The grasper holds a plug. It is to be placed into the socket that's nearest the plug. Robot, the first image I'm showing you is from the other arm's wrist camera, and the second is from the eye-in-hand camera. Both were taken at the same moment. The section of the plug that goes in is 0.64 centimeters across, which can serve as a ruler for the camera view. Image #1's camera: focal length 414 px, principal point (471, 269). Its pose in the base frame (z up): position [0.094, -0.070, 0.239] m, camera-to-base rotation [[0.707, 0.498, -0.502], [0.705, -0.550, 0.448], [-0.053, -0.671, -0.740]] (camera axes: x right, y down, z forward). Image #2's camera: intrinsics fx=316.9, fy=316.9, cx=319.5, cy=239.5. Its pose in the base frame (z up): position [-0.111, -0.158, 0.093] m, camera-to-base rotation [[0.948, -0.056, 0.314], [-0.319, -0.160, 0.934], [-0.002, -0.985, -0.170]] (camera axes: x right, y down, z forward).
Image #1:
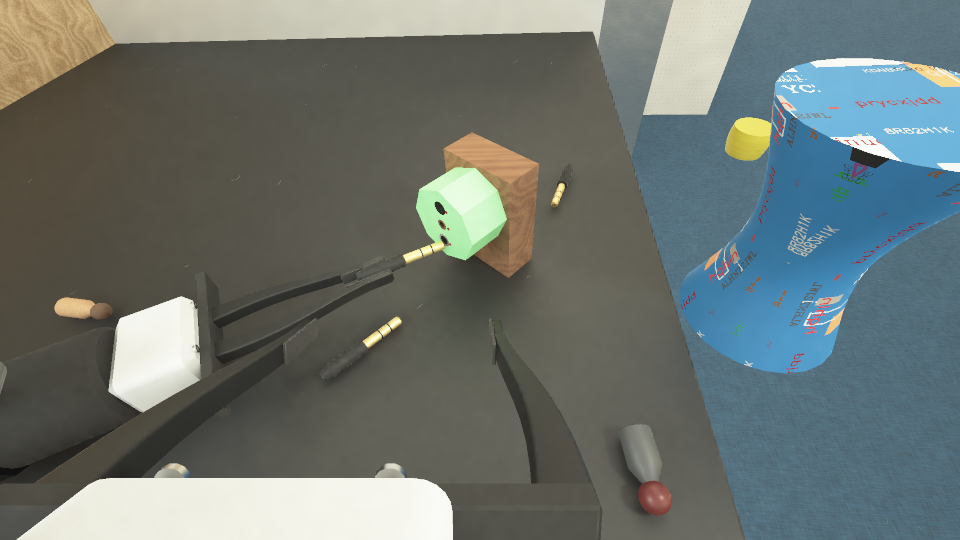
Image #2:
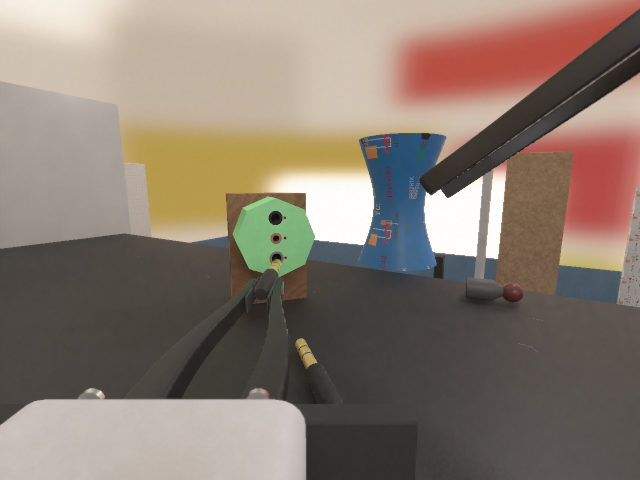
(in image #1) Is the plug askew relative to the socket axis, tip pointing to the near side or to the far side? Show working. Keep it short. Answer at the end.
If it were straight, the plug would be seen about 64° from end-on
It's seen about 77° from end-on
Its back end leans 77 - 64 = 13° to the far side, so its tip points to the near side
Answer: near side

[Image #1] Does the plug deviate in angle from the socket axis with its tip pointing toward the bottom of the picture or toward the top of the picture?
down

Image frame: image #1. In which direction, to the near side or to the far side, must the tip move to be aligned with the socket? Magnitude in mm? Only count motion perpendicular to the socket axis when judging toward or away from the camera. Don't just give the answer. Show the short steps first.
Image #1: tip at (444, 244), socket at (444, 240)
Image #2: tip at (277, 263), socket at (276, 258)
Let g be the gap along the axis, d the offset away from image #1's camera, and s the offset downward in image #1
s ≈ 2.2 mm
In image #1 it looks 1.8 mm out along the axis: 0.9 g + 0.44 d = 1.8
In image #2 it looks -1.9 mm across the axis (right is positive): -0.98 d + 0.2 s = -1.9
Solving: g = 0.8 mm, d = 2.4 mm
Answer: 2.4 mm to the near side

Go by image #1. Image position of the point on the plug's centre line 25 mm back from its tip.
(410, 257)

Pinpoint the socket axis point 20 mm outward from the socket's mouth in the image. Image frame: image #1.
(422, 255)

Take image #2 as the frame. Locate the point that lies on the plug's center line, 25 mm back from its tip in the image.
(271, 273)

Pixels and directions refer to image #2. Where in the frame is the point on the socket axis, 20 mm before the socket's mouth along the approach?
(282, 265)

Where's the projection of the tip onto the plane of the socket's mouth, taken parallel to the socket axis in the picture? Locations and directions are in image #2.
(277, 262)

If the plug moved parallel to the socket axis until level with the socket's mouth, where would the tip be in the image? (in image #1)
(444, 243)

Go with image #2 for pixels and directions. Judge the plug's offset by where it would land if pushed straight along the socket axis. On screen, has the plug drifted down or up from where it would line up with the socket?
Down

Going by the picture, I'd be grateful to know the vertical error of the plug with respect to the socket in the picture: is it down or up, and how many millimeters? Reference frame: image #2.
Down, 3.3 mm
